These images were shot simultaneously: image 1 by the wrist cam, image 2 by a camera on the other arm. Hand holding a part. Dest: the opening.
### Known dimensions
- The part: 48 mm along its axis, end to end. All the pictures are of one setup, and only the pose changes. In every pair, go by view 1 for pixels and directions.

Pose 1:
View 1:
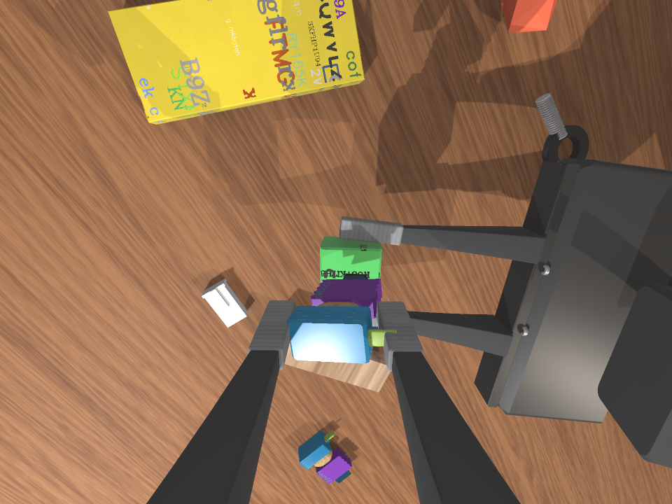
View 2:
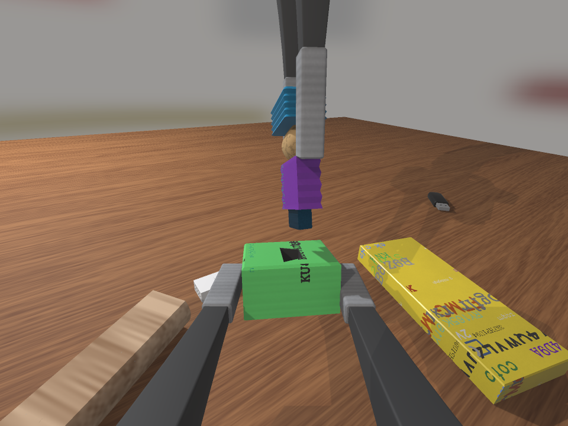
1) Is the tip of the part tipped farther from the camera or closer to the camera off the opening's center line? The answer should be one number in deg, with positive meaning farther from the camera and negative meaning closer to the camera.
-1
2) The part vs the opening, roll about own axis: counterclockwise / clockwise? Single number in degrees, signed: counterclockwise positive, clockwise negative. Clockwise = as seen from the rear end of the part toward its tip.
7
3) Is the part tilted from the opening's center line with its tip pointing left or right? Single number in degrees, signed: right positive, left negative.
10
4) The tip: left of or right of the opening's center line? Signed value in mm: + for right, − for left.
-0.3
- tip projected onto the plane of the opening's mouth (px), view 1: (355, 273)
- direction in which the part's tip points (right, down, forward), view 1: [0.24, -0.31, 0.92]

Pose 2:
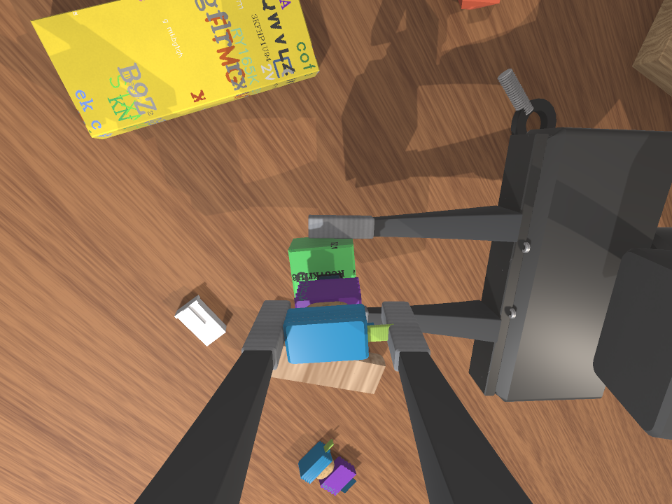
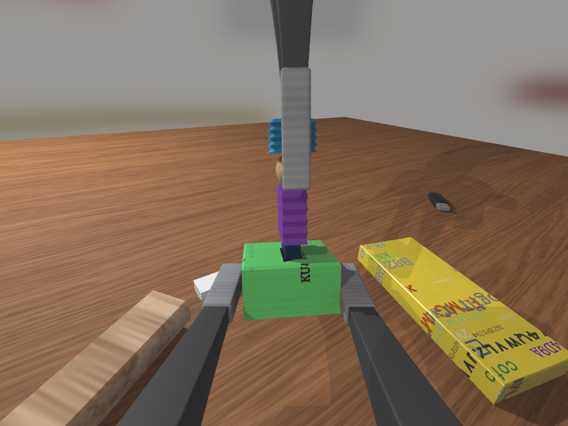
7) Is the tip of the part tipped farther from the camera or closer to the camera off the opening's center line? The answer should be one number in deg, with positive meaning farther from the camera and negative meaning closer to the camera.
0
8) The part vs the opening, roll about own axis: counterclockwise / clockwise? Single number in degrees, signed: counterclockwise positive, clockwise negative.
-1
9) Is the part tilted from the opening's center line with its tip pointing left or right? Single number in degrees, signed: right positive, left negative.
0
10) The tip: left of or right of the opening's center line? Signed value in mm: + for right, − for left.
-0.2
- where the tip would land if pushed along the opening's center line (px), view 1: (329, 281)
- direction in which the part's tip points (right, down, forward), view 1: [0.01, -0.31, 0.95]

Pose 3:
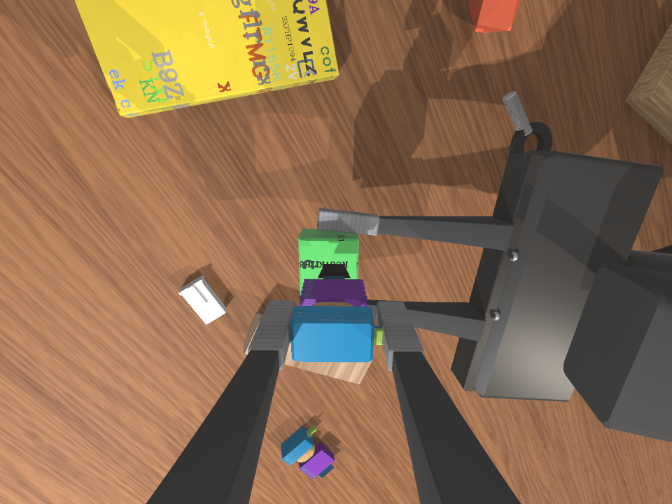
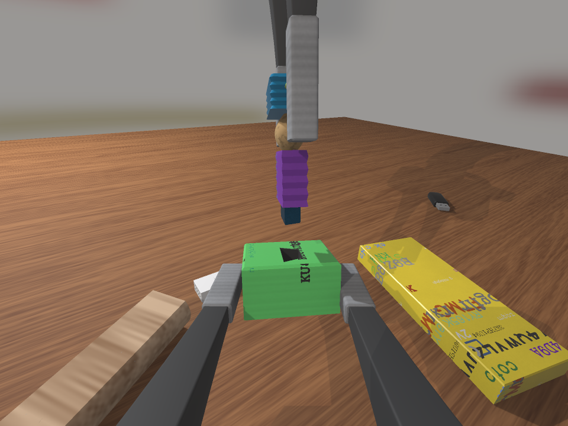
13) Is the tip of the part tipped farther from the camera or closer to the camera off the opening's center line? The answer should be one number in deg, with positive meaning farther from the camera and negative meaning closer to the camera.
0
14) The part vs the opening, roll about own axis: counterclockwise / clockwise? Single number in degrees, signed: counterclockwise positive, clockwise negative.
0
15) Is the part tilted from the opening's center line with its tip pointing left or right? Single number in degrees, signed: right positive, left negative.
0
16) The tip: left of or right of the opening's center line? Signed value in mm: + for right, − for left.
0.0
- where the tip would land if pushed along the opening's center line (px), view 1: (334, 271)
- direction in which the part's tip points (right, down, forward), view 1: [0.01, -0.31, 0.95]

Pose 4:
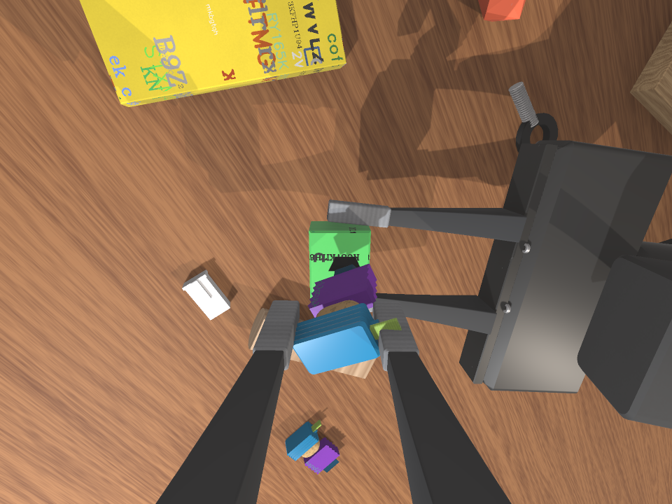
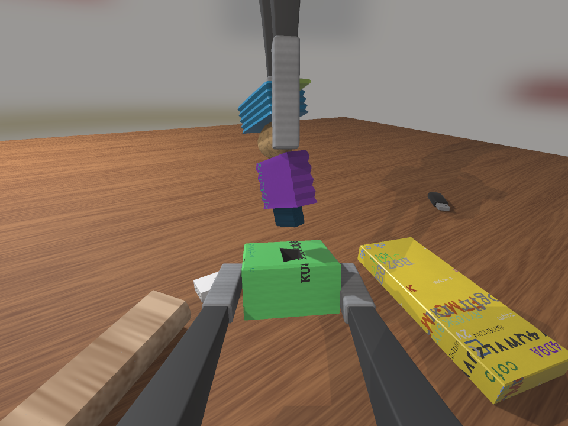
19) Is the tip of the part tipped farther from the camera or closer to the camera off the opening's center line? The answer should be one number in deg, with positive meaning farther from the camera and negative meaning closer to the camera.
-8
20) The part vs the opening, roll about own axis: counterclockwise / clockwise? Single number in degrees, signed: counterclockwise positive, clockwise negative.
25
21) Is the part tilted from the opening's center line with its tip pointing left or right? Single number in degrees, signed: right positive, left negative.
8
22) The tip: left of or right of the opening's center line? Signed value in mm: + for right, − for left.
0.2
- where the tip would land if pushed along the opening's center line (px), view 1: (345, 263)
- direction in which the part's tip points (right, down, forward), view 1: [0.11, -0.46, 0.88]

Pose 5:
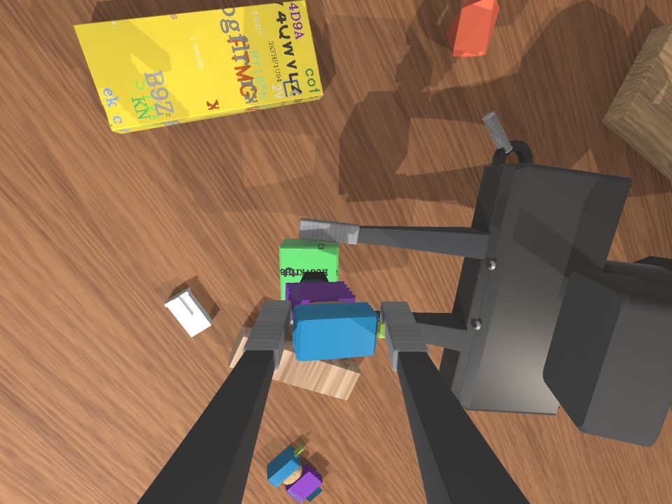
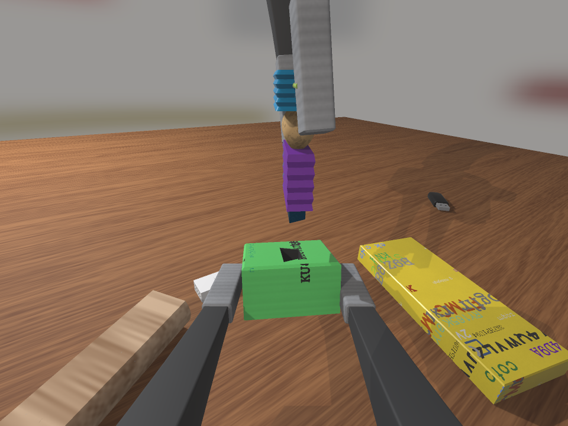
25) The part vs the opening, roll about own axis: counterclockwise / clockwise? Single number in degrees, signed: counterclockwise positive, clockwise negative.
-3
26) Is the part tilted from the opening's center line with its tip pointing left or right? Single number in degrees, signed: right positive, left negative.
-14
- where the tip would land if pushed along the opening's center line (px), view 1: (314, 275)
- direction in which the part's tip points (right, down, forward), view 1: [-0.24, -0.24, 0.94]
